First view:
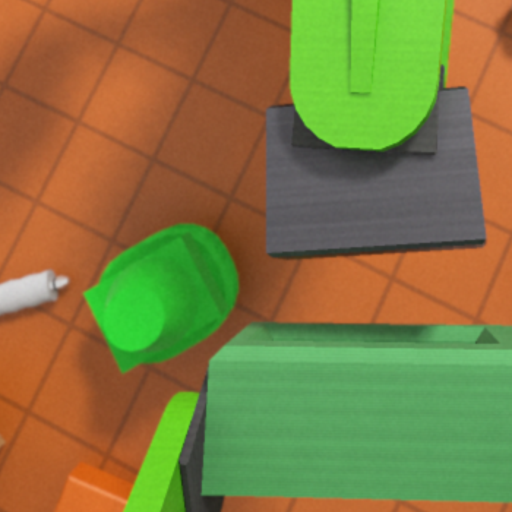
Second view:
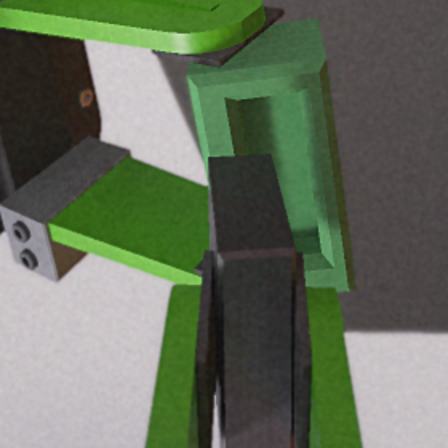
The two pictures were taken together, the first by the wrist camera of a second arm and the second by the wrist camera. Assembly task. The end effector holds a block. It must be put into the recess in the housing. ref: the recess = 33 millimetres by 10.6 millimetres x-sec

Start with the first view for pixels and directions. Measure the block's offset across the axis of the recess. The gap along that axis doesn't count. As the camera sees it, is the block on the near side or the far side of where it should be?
the near side

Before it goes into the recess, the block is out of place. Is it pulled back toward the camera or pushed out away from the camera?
Pulled back

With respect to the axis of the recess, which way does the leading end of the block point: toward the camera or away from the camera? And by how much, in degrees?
toward, 7 degrees

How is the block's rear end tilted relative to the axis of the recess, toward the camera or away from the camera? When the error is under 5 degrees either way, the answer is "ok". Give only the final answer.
away

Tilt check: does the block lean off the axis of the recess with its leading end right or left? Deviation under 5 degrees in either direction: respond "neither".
neither

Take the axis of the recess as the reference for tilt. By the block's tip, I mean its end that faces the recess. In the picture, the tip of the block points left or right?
right

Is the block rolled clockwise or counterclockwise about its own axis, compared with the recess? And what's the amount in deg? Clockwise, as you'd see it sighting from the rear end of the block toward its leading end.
clockwise, 8 degrees

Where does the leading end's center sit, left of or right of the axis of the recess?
right
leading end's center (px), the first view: (378, 252)
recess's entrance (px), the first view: (373, 333)
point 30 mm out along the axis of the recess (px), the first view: (372, 139)
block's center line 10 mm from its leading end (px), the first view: (374, 185)
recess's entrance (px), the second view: (281, 185)
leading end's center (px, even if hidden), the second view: (240, 245)
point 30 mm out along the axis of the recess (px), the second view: (291, 329)
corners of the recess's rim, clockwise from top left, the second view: (236, 105), (299, 98), (322, 260), (264, 266)
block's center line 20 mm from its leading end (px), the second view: (254, 345)
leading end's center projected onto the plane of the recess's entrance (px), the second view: (240, 195)
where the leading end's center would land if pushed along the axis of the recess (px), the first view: (379, 342)

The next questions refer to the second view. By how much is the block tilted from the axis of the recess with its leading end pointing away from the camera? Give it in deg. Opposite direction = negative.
4
